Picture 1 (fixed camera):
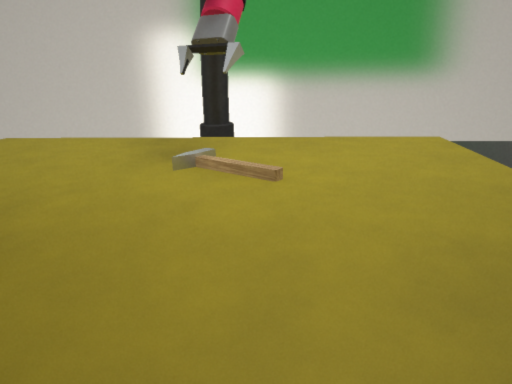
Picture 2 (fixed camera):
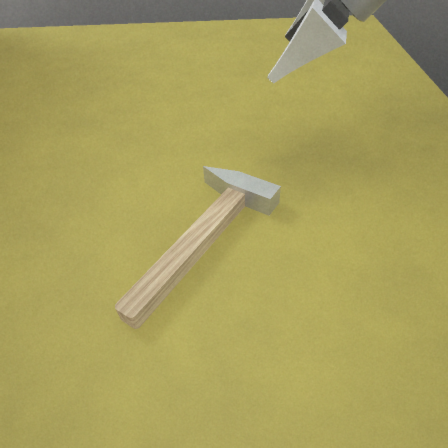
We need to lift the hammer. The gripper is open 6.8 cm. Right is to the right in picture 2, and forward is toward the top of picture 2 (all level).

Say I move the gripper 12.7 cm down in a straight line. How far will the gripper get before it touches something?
All the way
